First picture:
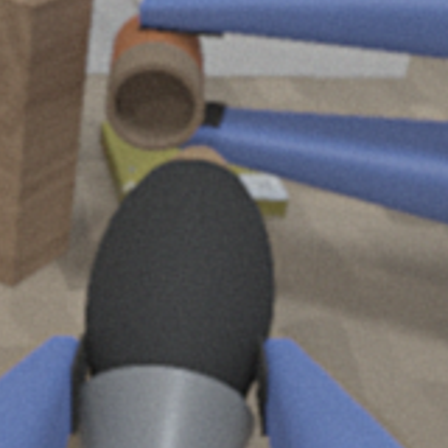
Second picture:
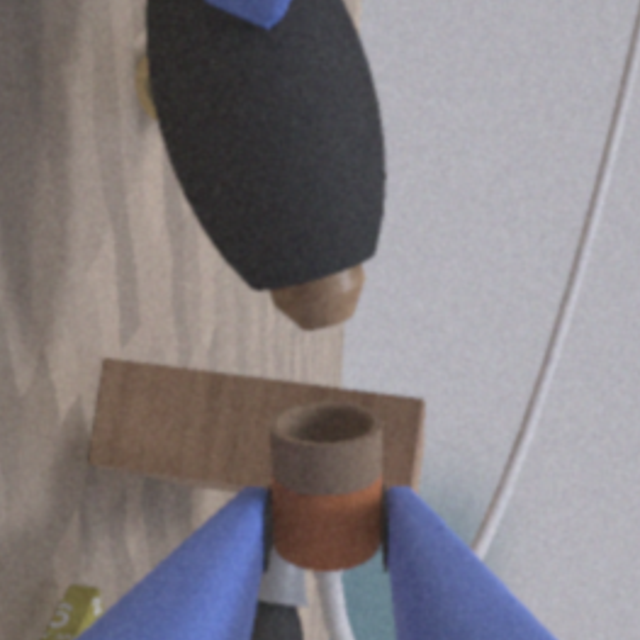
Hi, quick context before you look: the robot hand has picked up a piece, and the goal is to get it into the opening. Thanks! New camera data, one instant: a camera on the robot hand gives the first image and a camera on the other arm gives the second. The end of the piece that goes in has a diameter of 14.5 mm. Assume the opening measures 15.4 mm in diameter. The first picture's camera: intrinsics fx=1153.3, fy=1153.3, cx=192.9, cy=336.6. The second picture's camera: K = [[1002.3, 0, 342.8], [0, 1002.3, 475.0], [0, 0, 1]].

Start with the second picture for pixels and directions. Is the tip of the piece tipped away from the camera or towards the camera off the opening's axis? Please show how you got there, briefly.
If it were straight, the piece would be seen about 72° from end-on
It's seen about 79° from end-on
Its back end leans 79 - 72 = 7° away from the camera, so its tip points towards the camera
Answer: towards
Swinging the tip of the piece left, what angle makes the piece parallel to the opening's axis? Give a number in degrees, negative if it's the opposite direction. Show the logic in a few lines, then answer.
Tip at (327, 321)
30 mm back along its center line: (270, 119)
If it were straight, that would be at (326, 112)
The difference has a component of 56.6 px left
At about 7.15 px/mm, that's 56.6 / 7.15 = 7.9 mm
Its back end leans asin(7.9 / 30) = 15° that way, so its tip points right
Answer: 15
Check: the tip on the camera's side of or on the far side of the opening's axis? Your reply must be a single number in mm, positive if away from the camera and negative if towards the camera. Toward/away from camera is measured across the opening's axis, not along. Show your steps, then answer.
The second picture: tip at (327, 321), opening at (326, 422)
The first picture: tip at (199, 162), opening at (154, 108)
Let g be the gap along the axis, d the offset away from the second picture's camera, and s the offset to the right in the second picture
s ≈ 0.4 mm
In the second picture it looks 15.3 mm out along the axis: 0.92 g + 0.4 d = 15.3
In the first picture it looks 8.8 mm across the axis (right is positive): -1.0 d - 0.09 s = 8.8
Solving: g = 20.5 mm, d = -8.8 mm
Answer: -8.8
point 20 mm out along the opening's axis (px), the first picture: (150, 163)
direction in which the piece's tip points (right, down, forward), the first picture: [0.11, -0.82, 0.57]
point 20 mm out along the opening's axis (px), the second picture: (325, 307)
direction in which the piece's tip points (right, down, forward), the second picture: [0.27, 0.90, 0.34]
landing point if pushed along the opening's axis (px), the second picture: (328, 444)
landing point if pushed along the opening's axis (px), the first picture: (200, 106)
